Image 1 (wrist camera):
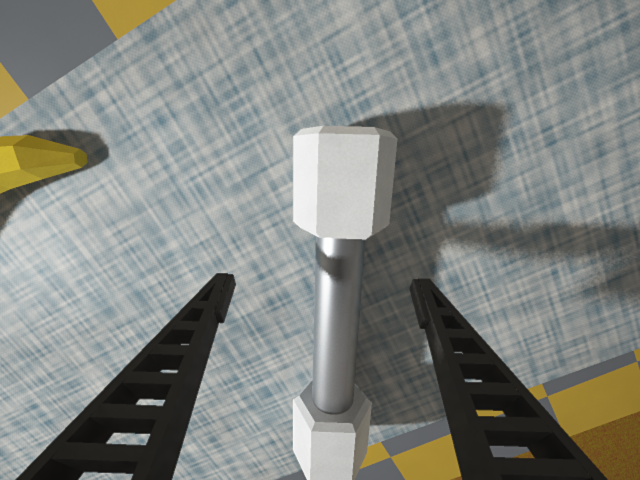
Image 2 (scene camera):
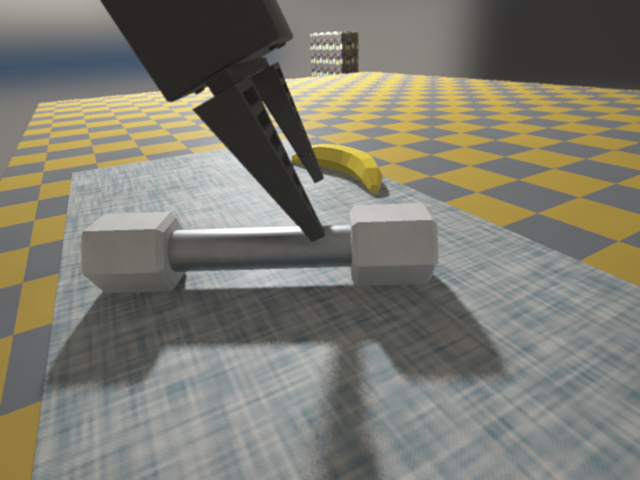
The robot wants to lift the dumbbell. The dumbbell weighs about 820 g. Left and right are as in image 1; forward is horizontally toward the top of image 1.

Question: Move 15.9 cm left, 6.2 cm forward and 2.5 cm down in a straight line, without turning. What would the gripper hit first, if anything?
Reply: The dumbbell
